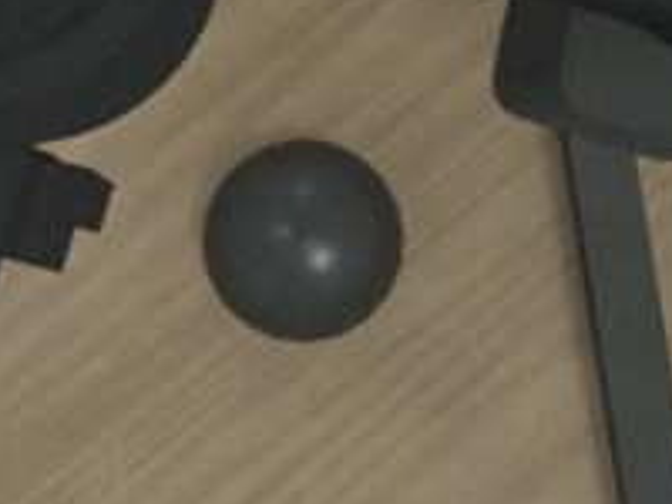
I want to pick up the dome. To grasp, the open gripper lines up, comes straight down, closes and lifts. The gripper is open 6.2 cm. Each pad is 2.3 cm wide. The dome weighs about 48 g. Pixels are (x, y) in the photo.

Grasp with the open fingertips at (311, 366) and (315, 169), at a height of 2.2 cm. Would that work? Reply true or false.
false
